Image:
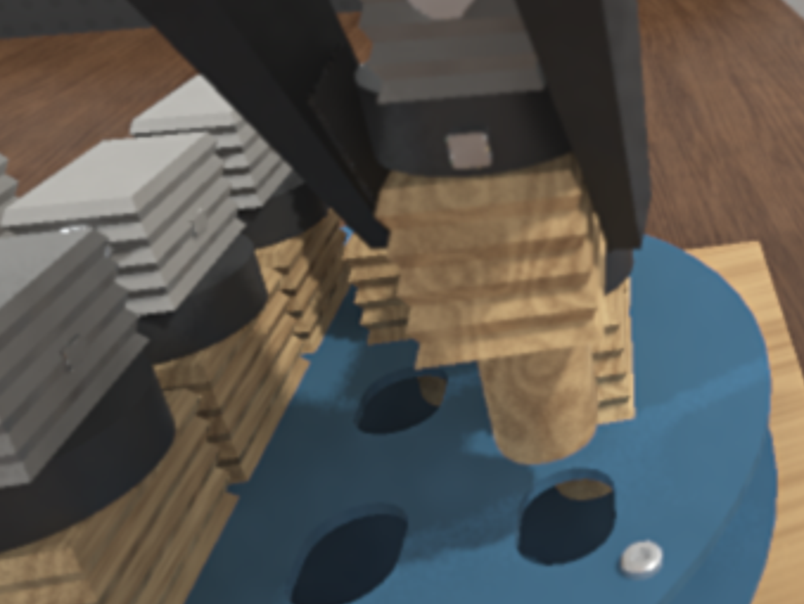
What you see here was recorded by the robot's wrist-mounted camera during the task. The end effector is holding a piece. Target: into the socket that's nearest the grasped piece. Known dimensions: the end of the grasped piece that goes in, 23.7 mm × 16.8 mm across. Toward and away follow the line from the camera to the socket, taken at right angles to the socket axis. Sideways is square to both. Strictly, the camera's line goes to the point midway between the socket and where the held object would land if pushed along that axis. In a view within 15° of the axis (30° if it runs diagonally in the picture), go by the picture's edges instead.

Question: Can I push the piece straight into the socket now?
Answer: Yes. It's lined up and straight, so guide it straight in.

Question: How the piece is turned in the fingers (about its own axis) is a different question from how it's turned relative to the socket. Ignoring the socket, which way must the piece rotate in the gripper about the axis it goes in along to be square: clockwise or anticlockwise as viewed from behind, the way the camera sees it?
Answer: clockwise

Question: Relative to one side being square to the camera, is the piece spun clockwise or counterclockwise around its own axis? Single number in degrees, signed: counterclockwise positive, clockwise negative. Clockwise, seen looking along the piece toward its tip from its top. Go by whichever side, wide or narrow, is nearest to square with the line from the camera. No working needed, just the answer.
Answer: -10
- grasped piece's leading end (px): x=549, y=420
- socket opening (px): x=566, y=513
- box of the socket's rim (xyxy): [514, 468, 616, 565]
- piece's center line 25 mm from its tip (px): x=526, y=297
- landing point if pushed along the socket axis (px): x=567, y=512
